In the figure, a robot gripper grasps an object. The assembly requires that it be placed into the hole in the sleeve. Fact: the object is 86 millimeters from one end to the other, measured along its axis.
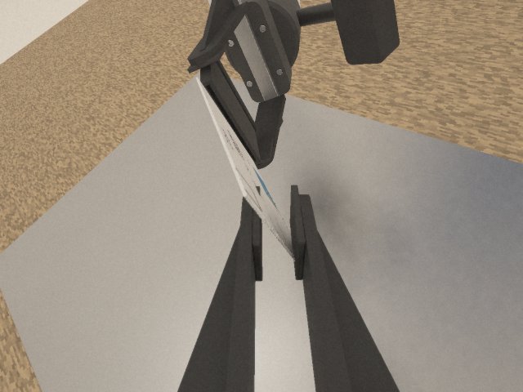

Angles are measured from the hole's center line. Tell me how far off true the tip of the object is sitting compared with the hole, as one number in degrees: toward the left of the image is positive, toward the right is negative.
10°

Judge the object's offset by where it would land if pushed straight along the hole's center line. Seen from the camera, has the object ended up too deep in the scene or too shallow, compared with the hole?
Too shallow

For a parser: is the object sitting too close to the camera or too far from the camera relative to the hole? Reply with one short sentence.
It is too close to the camera.

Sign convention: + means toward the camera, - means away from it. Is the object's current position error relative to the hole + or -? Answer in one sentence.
The error is +.

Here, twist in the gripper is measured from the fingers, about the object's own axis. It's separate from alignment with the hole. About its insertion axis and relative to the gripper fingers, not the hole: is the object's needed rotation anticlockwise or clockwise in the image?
clockwise

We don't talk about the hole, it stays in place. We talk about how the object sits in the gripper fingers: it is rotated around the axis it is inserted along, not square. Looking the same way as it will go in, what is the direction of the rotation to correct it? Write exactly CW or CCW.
CW

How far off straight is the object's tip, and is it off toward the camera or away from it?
5°, away from the camera

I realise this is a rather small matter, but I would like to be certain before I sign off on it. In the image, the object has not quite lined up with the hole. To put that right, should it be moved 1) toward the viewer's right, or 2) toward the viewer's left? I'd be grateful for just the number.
1

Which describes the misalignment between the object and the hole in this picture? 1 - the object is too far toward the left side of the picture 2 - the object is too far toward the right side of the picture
1
